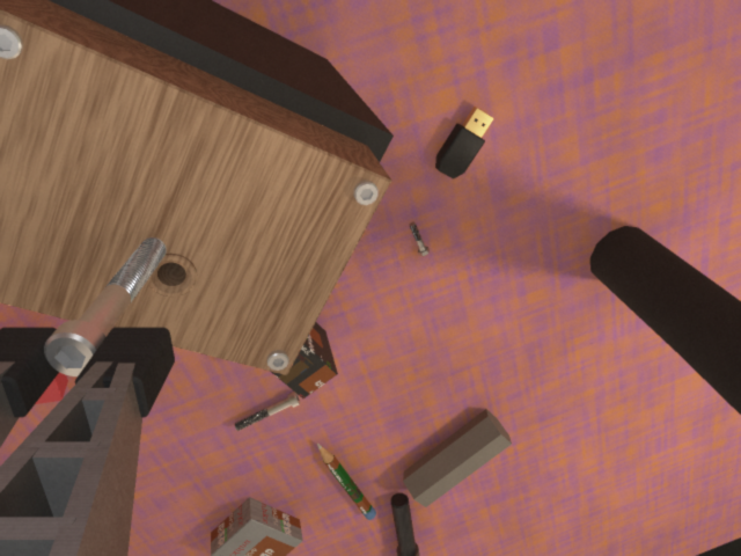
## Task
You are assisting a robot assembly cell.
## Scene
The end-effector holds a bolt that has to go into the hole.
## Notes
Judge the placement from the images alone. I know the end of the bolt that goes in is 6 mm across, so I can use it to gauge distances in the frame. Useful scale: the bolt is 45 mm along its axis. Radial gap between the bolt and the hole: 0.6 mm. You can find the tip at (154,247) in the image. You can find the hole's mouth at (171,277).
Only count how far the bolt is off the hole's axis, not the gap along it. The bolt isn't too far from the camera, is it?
No, it isn't.
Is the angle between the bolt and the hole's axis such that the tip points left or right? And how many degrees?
right, 13 deg
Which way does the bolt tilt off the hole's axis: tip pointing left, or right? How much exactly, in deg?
right, 13 deg
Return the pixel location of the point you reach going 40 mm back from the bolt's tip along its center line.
(81,342)
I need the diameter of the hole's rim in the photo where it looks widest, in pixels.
29 px
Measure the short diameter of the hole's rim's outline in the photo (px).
24 px
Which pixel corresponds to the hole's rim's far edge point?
(169,288)
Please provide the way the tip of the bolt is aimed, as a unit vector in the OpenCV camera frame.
[0.00, -0.47, 0.88]
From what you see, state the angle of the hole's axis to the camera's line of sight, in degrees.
30 deg
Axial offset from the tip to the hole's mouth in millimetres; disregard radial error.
8 mm
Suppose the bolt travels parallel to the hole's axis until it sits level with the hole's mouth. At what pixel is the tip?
(157,232)
